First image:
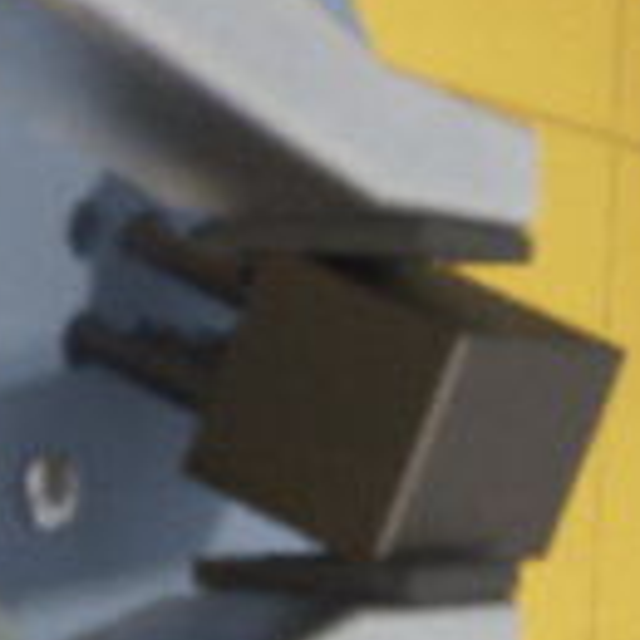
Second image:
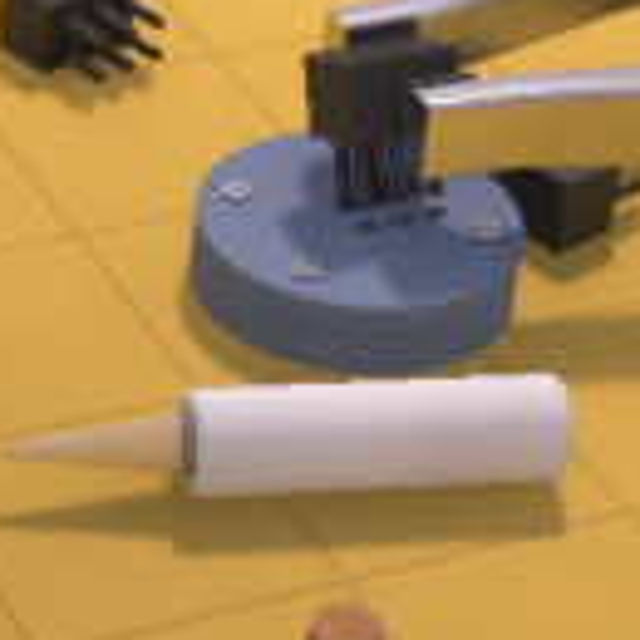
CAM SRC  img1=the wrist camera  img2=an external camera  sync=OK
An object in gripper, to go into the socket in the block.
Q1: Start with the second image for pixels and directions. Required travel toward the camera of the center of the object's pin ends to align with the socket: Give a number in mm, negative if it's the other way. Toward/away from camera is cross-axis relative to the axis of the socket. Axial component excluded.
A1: 0.0
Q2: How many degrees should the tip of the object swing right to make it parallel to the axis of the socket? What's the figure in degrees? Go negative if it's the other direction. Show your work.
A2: Tip at (391, 198)
20 mm back along its center line: (383, 98)
If it were straight, that would be at (402, 110)
The difference has a component of 20.4 px left
At about 5.16 px/mm, that's 20.4 / 5.16 = 4.0 mm
Its back end leans asin(4.0 / 20) = 12° that way, so its tip points right
Answer: -12
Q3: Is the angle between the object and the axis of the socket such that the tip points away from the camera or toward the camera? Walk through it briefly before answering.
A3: If it were straight, the object would be seen about 59° from end-on
It's seen about 77° from end-on
Its back end leans 77 - 59 = 18° away from the camera, so its tip points toward the camera
Answer: Toward
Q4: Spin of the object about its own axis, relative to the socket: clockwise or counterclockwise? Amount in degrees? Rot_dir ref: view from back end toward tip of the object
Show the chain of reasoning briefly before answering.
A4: Across its tip, its midline runs from (350, 206) to (430, 190)
Matched to the socket, that would run from (350, 206) to (430, 190)
So it's rolled about 0°
Answer: 0 degrees
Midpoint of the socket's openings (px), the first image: (151, 293)
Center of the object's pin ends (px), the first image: (177, 293)
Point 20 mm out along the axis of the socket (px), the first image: (389, 297)
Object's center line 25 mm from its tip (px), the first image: (452, 429)
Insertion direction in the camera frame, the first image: [-0.92, -0.03, 0.38]
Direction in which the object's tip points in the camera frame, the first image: [-0.85, -0.40, 0.36]
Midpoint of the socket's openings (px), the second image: (389, 207)
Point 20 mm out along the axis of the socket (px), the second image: (401, 120)
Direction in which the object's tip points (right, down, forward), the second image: [0.08, 0.98, 0.17]
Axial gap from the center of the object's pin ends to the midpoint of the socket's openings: 2.2 mm
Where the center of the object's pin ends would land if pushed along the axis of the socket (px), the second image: (389, 207)
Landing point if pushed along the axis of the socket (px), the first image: (151, 293)
